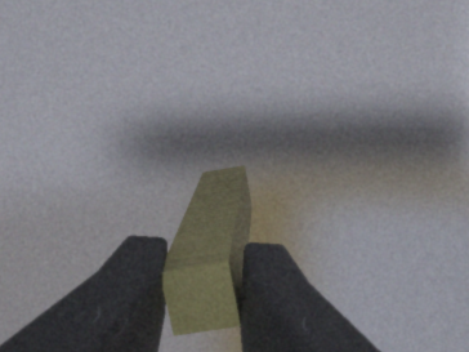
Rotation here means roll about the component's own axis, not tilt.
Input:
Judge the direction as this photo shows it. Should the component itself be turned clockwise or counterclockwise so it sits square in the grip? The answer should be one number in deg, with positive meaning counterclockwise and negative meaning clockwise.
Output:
-14
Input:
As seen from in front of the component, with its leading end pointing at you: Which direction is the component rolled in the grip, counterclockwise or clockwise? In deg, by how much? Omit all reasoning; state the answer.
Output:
14° clockwise
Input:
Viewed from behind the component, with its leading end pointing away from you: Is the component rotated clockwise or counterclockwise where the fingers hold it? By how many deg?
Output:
14° counterclockwise
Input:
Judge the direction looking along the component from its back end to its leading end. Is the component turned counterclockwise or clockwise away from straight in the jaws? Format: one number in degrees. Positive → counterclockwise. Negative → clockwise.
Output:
14
